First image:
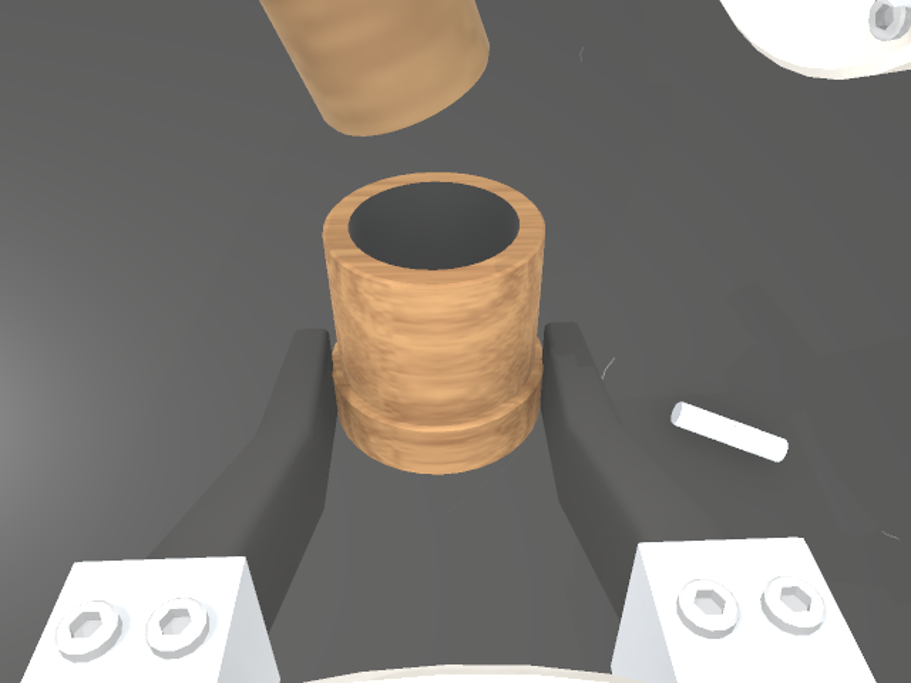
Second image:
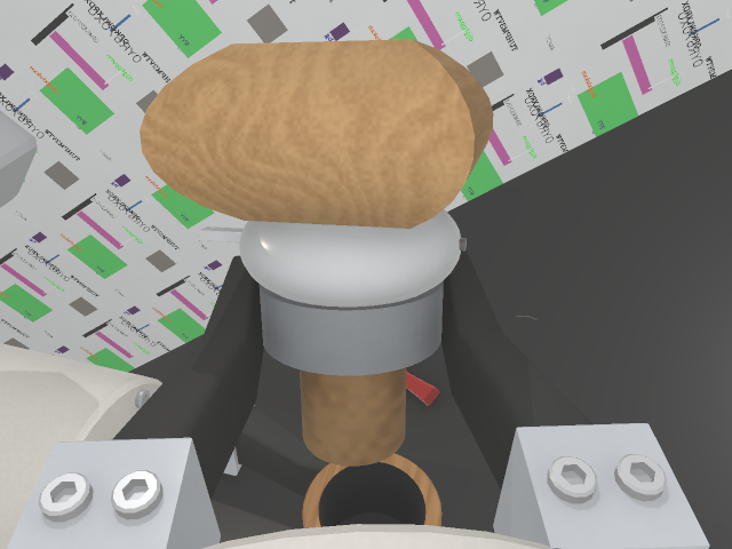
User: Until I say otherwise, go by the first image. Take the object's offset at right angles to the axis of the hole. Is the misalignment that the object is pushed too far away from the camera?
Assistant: No

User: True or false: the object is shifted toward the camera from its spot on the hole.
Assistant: True

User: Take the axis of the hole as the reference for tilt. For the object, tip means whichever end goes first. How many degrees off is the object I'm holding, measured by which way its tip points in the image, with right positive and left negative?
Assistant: 20.2°

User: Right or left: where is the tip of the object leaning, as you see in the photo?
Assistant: right

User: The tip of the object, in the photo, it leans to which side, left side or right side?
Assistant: right

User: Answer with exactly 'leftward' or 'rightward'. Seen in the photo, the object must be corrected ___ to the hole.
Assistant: rightward

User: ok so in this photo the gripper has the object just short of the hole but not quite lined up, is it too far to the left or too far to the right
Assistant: too far to the left

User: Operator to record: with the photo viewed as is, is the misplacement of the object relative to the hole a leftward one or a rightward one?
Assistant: Leftward

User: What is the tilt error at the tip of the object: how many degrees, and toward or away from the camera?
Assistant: 5.1° away from the camera

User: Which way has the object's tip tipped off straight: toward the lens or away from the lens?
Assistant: Away from the lens, by 5.1°.
